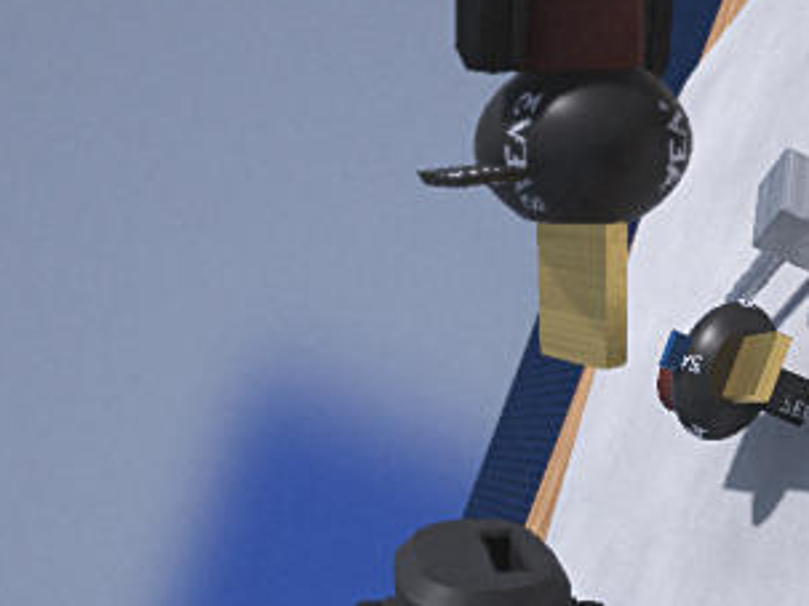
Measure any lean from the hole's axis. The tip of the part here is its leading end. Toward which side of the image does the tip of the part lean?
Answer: Right
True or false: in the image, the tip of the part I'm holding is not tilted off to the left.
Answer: True
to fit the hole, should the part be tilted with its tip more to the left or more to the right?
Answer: left
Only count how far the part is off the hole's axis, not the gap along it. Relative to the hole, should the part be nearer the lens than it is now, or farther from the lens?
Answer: Nearer
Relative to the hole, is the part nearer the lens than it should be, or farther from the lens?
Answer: Farther
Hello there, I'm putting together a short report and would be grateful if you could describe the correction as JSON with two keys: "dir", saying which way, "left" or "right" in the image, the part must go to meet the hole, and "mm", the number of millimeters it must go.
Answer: {"dir": "left", "mm": 7.8}
